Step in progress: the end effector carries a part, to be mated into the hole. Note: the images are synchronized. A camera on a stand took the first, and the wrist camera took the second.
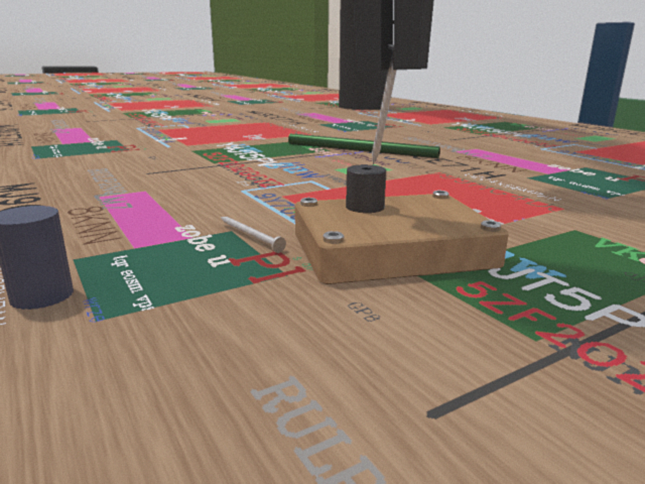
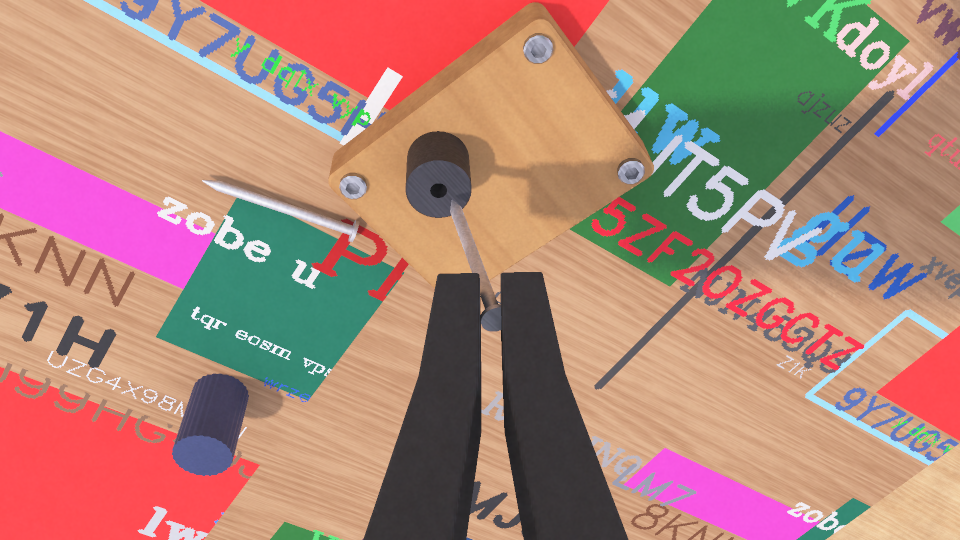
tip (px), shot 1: (373, 164)
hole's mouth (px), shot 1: (366, 168)
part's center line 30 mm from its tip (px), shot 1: (389, 84)
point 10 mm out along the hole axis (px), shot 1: (367, 143)
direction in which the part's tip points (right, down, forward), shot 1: [-0.15, 0.87, 0.47]
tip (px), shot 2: (452, 200)
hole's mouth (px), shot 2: (438, 190)
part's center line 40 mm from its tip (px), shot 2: (492, 309)
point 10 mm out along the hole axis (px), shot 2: (439, 212)
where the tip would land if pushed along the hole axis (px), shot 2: (452, 195)
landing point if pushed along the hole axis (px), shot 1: (373, 170)

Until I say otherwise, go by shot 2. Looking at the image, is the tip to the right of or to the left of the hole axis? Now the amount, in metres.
right, 0.0032 m

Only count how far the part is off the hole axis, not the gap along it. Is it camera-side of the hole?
No.

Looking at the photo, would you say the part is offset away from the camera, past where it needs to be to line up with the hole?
Yes

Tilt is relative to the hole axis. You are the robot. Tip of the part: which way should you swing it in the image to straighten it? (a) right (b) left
a

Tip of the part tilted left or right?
Left

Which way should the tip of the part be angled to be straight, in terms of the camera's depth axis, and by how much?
Away from the camera, 3°

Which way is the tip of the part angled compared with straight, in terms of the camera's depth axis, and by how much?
Toward the camera, 3°

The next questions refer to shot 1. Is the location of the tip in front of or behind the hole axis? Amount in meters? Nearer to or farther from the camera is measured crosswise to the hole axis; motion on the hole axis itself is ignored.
in front, 0.0023 m

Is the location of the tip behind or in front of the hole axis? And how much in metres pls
in front, 0.0023 m
